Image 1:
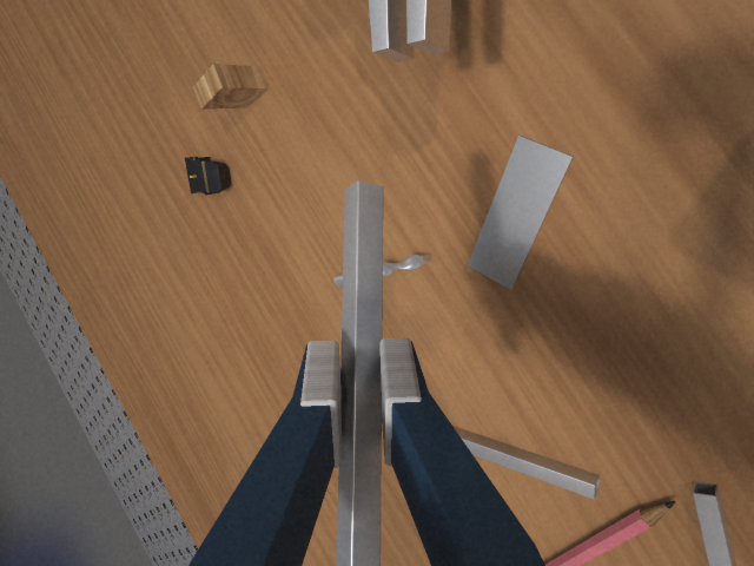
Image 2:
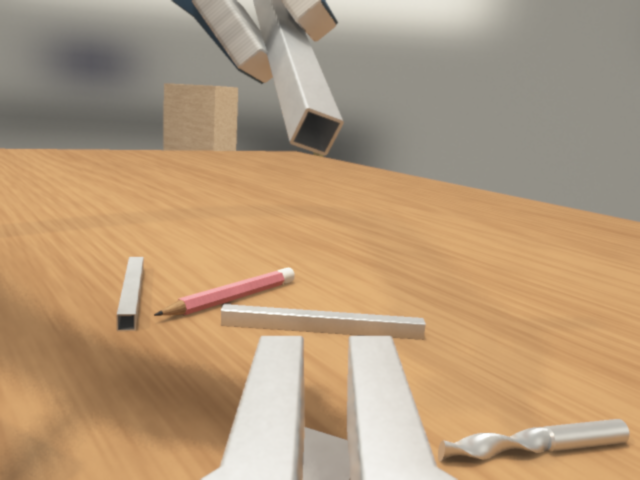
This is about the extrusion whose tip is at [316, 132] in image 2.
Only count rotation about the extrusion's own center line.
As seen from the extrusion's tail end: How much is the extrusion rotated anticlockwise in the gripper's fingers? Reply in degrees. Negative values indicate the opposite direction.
-29
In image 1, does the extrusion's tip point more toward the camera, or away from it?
away
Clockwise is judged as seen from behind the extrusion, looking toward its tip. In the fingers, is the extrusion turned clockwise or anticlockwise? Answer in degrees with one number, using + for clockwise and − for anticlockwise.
29
